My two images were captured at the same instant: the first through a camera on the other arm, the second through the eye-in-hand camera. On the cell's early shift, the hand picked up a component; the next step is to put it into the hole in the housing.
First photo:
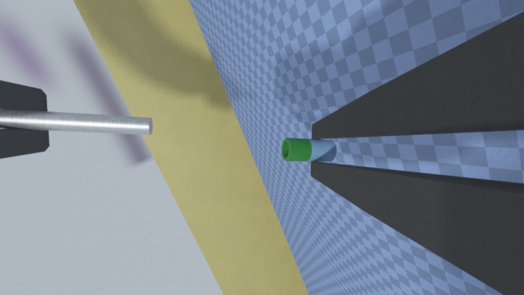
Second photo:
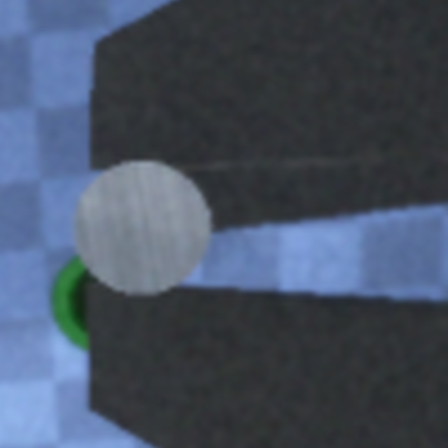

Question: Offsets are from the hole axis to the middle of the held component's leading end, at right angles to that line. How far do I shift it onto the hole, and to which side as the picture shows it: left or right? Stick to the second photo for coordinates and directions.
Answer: 7.1 mm to the left
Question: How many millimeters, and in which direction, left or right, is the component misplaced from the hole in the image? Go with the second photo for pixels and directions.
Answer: 7.1 mm, right
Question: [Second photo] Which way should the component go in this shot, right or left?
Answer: It should go left.
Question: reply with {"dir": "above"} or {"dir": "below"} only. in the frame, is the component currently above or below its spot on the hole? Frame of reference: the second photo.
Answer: {"dir": "above"}
